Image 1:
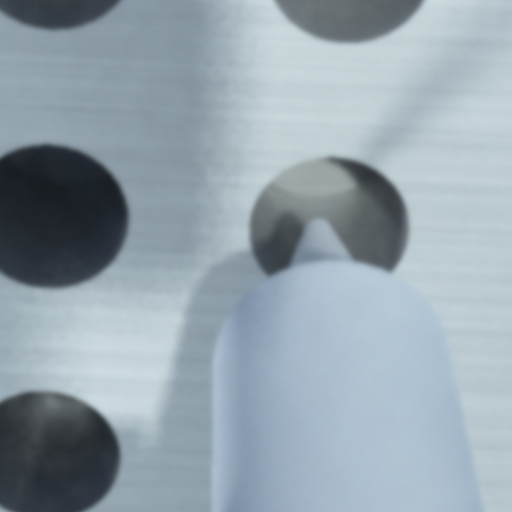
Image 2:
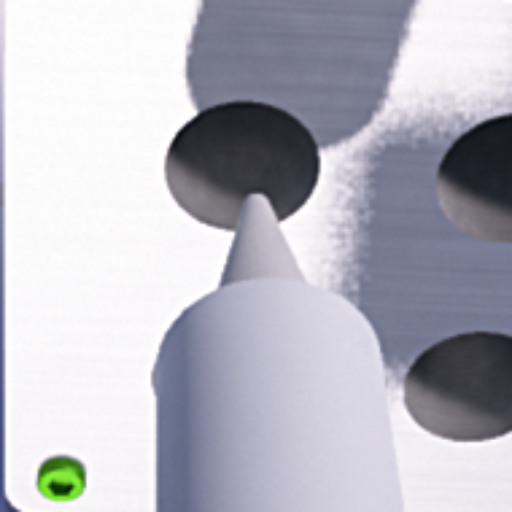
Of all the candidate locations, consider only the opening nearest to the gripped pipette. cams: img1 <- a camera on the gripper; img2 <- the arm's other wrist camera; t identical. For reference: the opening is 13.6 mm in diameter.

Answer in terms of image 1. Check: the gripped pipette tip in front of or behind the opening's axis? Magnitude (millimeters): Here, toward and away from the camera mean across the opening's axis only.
in front, 1.7 mm
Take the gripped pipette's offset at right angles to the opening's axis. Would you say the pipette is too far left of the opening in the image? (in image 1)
Yes
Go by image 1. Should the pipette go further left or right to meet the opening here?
right
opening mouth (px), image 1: (329, 230)
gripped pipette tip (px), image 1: (318, 230)
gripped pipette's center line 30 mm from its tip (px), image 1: (337, 426)
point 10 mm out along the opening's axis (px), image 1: (335, 286)
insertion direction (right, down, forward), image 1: [0.00, -0.40, 0.92]
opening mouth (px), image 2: (242, 168)
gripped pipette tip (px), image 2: (256, 204)
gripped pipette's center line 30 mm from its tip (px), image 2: (273, 441)
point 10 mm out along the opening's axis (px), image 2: (246, 235)
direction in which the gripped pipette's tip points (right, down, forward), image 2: [0.00, -0.56, 0.83]
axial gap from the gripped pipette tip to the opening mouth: 3.2 mm
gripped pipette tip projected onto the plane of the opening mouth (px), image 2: (254, 183)
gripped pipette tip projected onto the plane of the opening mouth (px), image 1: (316, 213)
